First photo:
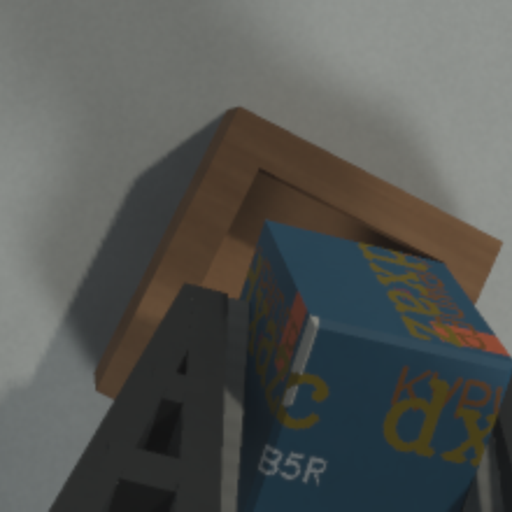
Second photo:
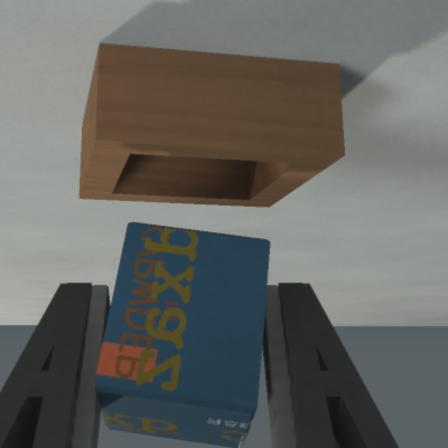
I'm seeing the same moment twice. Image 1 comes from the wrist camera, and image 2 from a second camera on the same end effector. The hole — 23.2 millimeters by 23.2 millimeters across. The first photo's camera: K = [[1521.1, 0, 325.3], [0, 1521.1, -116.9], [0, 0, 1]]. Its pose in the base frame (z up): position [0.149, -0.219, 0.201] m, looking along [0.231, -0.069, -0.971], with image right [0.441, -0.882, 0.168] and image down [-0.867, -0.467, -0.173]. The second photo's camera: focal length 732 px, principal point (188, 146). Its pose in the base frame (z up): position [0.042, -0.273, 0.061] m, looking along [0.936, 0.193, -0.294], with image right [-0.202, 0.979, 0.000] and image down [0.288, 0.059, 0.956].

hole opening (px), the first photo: (306, 314)
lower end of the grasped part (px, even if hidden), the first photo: (324, 328)
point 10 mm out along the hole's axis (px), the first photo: (321, 324)
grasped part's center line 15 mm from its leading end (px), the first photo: (359, 401)
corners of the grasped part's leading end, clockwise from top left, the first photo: (268, 224), (434, 265), (378, 428), (212, 393)
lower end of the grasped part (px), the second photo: (197, 259)
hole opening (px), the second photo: (197, 179)
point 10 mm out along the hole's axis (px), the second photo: (197, 245)
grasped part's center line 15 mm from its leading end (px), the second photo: (182, 360)
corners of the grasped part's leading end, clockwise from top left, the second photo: (133, 221), (265, 239), (253, 292), (138, 277)
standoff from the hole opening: 12.0 mm
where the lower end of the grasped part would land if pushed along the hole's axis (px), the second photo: (196, 179)
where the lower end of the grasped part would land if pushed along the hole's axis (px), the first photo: (305, 316)

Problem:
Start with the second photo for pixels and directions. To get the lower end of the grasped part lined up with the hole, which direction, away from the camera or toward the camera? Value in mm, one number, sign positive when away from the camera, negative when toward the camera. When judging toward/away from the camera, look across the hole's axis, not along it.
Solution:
0.2

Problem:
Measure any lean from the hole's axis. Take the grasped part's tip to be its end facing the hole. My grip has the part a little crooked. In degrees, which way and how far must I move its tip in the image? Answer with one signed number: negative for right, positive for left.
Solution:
7.5°

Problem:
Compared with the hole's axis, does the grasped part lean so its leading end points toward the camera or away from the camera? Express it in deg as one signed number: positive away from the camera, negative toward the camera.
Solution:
17.7

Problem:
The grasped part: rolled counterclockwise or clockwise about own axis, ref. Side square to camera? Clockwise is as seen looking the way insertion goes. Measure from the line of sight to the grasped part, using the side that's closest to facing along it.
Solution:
counterclockwise

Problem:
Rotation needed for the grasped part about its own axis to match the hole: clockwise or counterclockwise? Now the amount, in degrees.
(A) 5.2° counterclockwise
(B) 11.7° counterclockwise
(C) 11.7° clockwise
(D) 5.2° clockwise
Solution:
C

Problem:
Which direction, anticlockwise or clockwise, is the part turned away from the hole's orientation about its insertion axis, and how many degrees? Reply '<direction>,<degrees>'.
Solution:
anticlockwise,11.7

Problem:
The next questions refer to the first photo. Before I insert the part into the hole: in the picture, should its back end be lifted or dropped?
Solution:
Lifted

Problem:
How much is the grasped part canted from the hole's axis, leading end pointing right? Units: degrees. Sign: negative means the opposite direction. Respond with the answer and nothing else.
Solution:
-3.0

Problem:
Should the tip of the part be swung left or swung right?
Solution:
It should be swung right.
